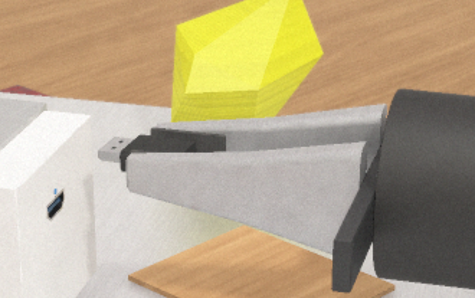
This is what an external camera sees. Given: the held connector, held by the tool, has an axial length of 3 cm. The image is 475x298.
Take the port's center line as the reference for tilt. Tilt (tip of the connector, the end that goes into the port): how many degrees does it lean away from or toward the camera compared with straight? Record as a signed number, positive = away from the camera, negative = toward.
4.6°
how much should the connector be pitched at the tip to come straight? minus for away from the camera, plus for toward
+4.6°
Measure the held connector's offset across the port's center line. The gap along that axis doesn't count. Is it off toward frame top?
Yes
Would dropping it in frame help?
Yes
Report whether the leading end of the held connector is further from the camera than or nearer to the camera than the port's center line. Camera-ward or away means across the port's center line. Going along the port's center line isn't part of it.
Further
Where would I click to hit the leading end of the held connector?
(106,149)
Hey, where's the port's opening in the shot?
(55,206)
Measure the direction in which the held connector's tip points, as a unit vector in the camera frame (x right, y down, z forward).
[-0.96, -0.15, 0.23]
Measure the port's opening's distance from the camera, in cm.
52.3 cm
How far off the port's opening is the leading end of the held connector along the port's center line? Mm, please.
9 mm
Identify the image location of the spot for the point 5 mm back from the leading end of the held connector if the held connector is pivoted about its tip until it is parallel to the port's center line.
(120,150)
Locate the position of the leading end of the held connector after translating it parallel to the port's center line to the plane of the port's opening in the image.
(80,146)
